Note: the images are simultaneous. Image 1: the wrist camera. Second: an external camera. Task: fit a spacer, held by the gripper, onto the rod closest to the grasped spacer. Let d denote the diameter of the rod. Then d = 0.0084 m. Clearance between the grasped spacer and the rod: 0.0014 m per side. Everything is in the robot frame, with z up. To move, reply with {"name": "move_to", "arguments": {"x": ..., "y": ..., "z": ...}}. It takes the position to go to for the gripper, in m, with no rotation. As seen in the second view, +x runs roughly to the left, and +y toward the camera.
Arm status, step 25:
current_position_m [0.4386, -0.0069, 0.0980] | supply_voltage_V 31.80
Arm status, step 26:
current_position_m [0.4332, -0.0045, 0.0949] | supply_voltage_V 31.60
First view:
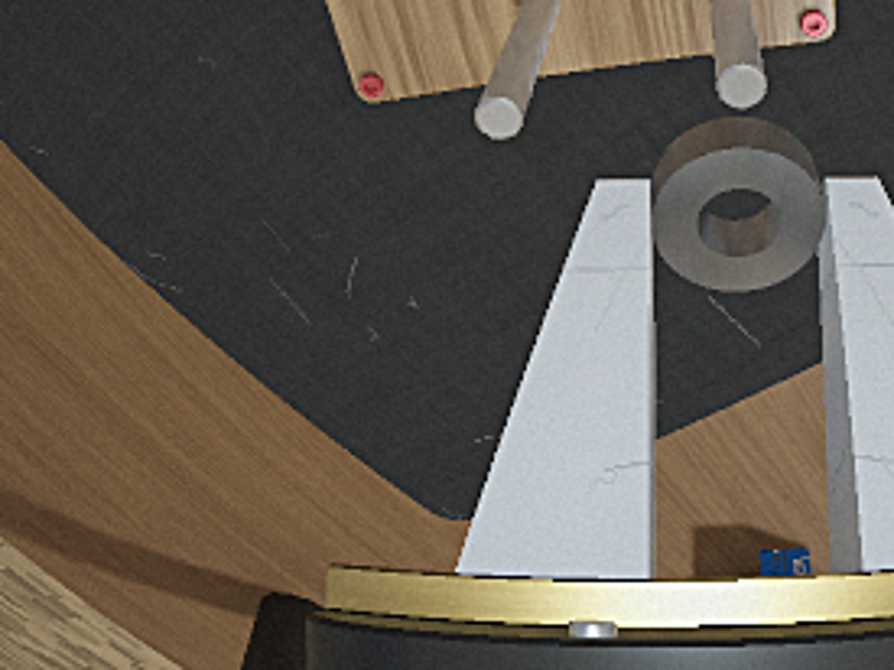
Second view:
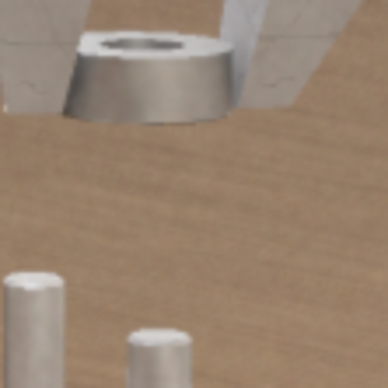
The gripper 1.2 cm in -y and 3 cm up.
{"name": "move_to", "arguments": {"x": 0.4332, "y": -0.0165, "z": 0.1249}}

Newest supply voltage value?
31.60 V

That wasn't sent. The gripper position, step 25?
[0.4386, -0.0069, 0.0980]
